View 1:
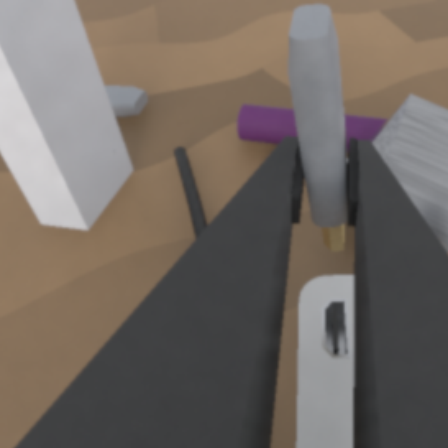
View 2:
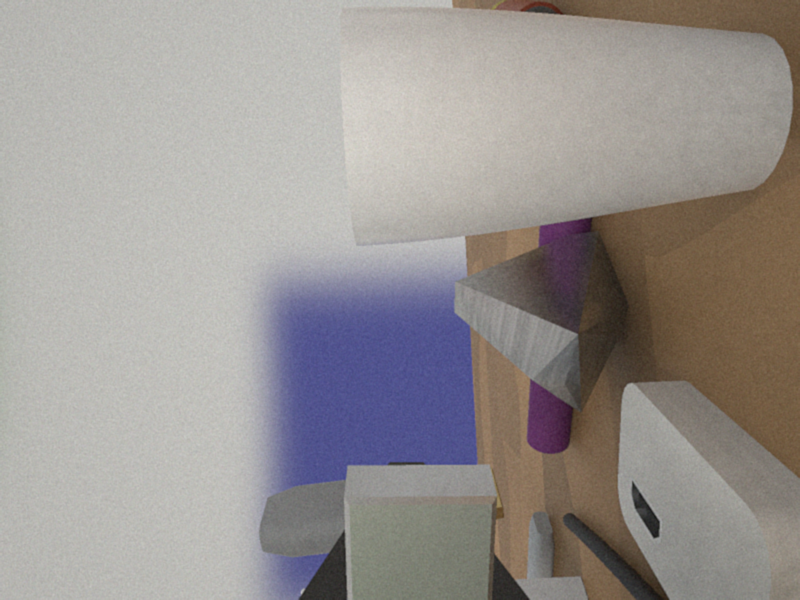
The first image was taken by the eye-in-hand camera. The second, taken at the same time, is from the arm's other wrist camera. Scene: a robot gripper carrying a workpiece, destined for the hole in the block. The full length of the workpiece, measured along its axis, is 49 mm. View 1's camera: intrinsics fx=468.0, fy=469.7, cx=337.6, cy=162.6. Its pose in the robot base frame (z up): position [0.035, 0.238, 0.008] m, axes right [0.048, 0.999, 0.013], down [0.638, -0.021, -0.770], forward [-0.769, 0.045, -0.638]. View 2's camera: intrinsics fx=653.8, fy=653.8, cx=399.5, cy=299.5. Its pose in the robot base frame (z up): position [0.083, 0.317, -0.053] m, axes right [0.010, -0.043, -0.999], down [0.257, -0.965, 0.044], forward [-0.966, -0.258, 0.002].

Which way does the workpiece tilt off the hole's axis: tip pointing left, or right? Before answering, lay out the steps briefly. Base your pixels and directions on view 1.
Tip at (334, 227)
30 mm back along its center line: (321, 118)
If it were straight, that would be at (335, 117)
The difference has a component of 14.0 px left
At about 5.35 px/mm, that's 14.0 / 5.35 = 2.6 mm
Its tail end leans asin(2.6 / 30) = 5° that way, so its tip points right
Final answer: right

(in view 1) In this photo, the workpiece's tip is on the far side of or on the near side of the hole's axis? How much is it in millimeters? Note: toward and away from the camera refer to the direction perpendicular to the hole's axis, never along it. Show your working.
View 1: tip at (334, 227), hole at (335, 326)
View 2: tip at (498, 495), hole at (644, 511)
Let g be the gap along the axis, d the offset away from view 1's camera, and s the offset to the right in view 1
s ≈ -0.6 mm
In view 1 it looks 21.3 mm out along the axis: 0.52 g + 0.86 d = 21.3
In view 2 it looks 28.3 mm out along the axis: 0.95 g + 0.26 d - 0.19 s = 28.3
Solving: g = 27.4 mm, d = 8.2 mm
Final answer: far side, 8.2 mm

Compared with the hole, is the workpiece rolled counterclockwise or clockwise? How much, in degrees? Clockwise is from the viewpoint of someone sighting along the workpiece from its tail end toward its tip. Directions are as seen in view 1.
clockwise, 4°

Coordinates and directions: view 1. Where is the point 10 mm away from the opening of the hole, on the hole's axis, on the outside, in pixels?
(335, 303)

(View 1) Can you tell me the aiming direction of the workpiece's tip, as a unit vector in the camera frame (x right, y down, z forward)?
[0.07, 0.76, 0.64]

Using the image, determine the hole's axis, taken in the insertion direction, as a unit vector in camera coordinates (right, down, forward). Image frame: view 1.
[-0.01, 0.77, 0.64]

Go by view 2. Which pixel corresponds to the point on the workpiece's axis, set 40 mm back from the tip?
(309, 518)

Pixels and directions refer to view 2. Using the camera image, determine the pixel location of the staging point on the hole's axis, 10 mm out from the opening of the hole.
(594, 513)

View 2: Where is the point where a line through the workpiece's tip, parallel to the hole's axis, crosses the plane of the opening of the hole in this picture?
(630, 489)

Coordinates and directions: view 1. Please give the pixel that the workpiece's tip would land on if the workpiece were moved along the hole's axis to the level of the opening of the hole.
(333, 298)

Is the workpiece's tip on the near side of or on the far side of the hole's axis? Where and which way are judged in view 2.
far side

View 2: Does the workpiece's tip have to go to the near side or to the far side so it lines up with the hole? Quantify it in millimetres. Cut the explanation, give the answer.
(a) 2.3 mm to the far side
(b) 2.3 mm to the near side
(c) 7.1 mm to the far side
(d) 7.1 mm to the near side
d

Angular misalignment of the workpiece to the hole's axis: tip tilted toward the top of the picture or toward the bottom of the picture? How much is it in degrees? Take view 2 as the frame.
up, 4°

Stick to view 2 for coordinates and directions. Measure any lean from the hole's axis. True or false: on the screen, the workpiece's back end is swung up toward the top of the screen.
False
